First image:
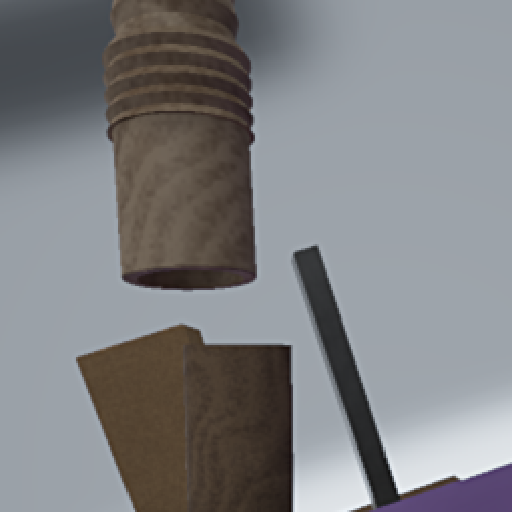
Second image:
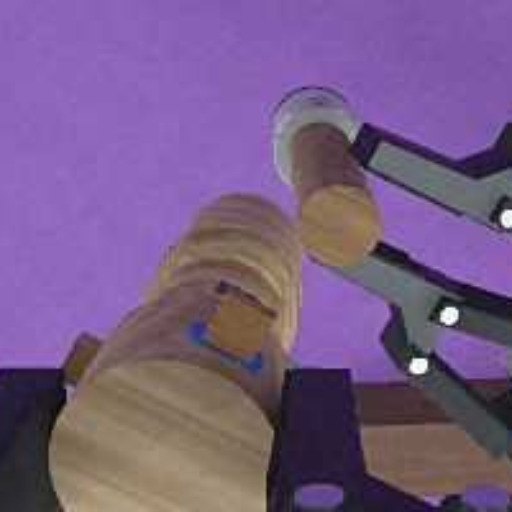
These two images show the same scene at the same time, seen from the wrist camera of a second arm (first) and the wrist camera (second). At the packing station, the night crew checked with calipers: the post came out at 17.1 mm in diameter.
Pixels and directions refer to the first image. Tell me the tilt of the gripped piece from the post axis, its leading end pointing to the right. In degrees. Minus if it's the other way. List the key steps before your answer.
Leading end at [190, 279]
30 mm back along its center line: [180, 104]
If it were straight, that would be at [185, 99]
The difference has a component of 5.2 px to the left
At about 5.97 px/mm, that's 5.2 / 5.97 = 0.9 mm
Its back end leans asin(0.9 / 30) = 2° that way, so its leading end points to the right
Final answer: 2
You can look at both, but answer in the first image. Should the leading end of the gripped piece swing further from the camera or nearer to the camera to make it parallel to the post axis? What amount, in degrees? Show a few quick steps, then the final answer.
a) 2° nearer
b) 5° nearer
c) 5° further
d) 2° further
Leading end at [190, 279]
30 mm back along its center line: [180, 104]
If it were straight, that would be at [185, 99]
The difference has a component of 4.6 px further from the camera
At about 1.7 px/mm, that's 4.6 / 1.7 = 2.7 mm
Its back end leans asin(2.7 / 30) = 5° that way, so its leading end points nearer to the camera
Final answer: c
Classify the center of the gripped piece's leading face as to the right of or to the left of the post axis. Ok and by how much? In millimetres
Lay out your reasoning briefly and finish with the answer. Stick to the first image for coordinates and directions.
Leading end at [190, 279], post at [237, 344]
Gap along the axis ≈ 11.4 mm
Pushed straight on, it lands at [192, 345]
Its miss has a component of 45.0 px to the left
Scale that way ≈ 6.08 px/mm
Offset = 45.0 / 6.08 = 7.4 mm
Final answer: 7.4 mm left
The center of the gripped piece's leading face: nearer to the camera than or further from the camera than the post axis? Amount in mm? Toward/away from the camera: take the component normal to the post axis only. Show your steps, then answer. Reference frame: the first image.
The first image: leading end at [190, 279], post at [237, 344]
The second image: leading end at [243, 251], post at [340, 226]
Let g be the gap along the axis, d the offset away from the first image's camera, and s the offset to the right in the first image
s ≈ -7.4 mm
In the first image it looks 11.1 mm out along the axis: 1.0 g - 0.01 d = 11.1
In the second image it looks -19.3 mm across the axis (right is positive): -0.84 d + 0.54 s = -19.3
Solving: g = 11.3 mm, d = 18.2 mm
Final answer: 18.2 mm further
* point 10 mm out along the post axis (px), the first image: [236, 279]
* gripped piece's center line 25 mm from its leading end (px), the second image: [227, 293]
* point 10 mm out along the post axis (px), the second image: [344, 239]
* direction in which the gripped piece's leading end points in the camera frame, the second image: [-0.01, -0.33, 0.94]
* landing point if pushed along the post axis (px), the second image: [243, 234]
